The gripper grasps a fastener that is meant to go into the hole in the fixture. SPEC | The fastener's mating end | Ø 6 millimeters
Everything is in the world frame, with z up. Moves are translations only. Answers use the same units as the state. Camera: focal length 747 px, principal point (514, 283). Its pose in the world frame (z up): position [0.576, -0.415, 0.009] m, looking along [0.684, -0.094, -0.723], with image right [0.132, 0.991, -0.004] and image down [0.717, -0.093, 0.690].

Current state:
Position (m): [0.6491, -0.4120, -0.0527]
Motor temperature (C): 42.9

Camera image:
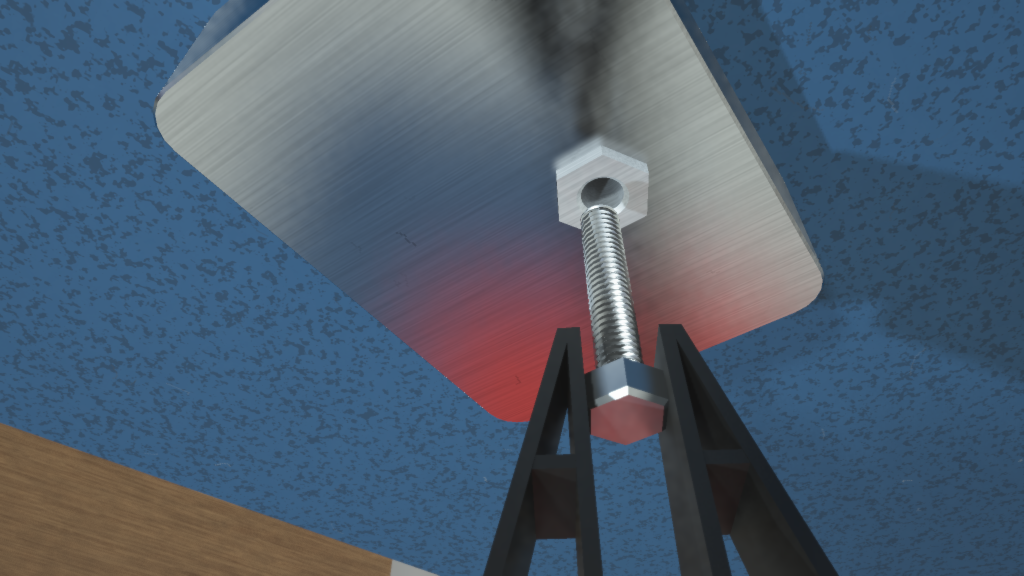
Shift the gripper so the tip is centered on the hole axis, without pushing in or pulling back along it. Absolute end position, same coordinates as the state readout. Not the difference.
[0.6529, -0.4109, -0.0527]
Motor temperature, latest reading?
42.9 C
